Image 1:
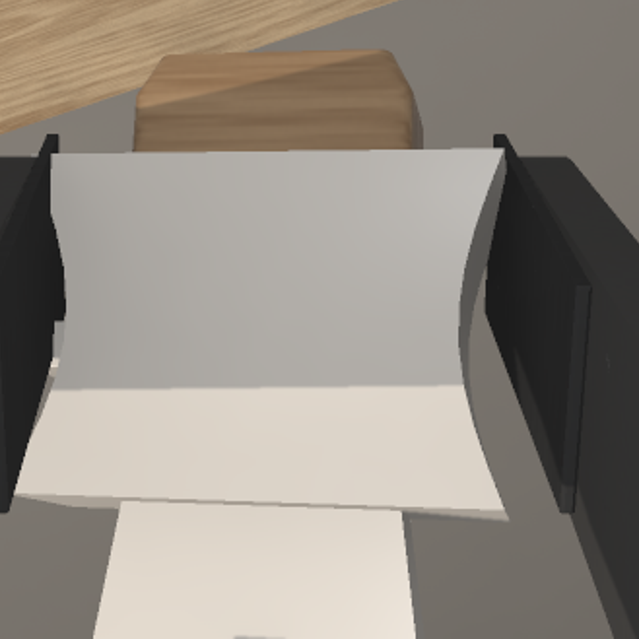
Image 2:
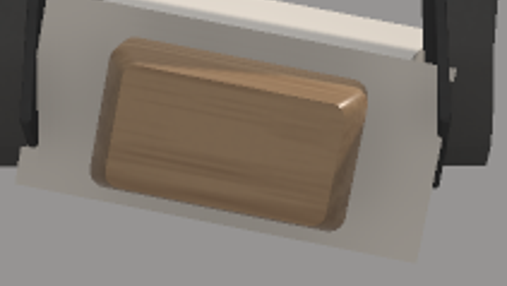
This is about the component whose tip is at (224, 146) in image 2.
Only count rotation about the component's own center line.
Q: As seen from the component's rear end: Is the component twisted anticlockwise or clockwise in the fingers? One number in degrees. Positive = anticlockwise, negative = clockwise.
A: 11.0

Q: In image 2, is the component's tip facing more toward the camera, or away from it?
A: Toward

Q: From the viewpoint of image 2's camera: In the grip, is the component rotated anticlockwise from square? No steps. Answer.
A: No

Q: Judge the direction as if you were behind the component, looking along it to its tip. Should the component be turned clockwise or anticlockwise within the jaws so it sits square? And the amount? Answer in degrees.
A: 11.0 deg clockwise
